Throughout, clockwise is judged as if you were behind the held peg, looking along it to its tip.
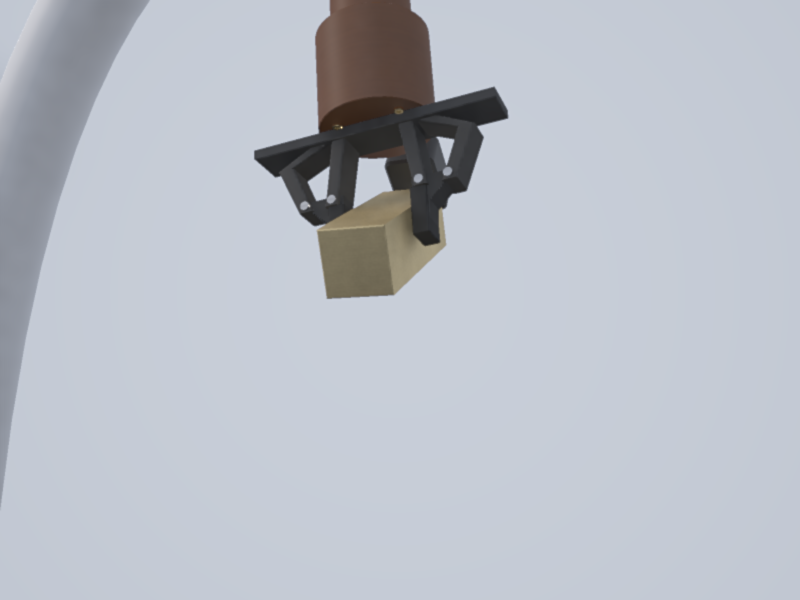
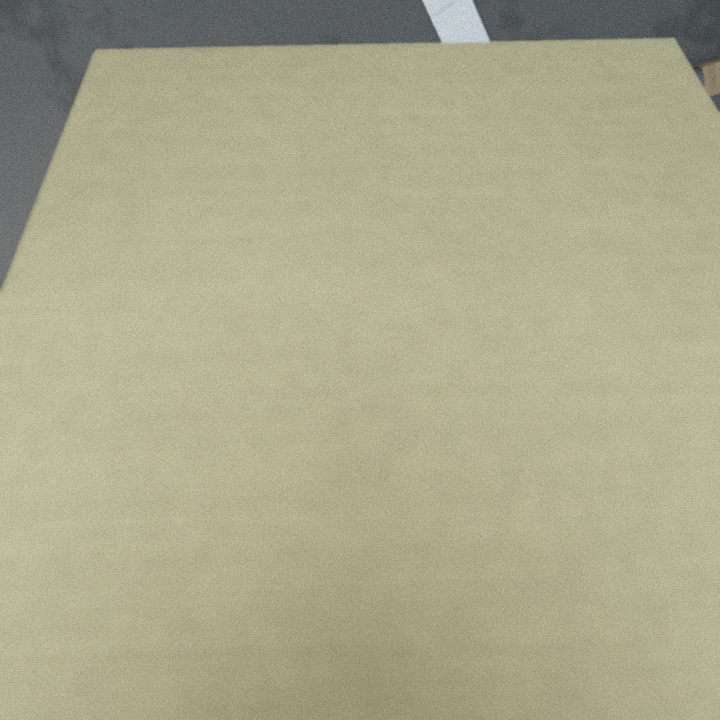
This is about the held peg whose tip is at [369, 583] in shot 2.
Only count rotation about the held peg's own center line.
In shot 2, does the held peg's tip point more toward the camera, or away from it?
away
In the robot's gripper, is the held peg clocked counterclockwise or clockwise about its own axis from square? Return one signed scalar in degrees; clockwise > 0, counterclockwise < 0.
-8
